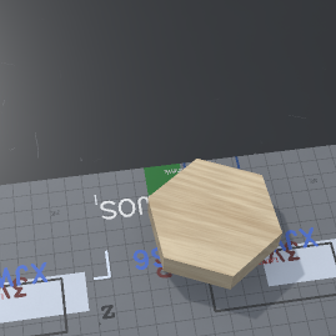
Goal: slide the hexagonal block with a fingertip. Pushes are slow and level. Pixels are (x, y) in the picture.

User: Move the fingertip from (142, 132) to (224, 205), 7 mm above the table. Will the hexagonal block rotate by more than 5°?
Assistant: Yes.
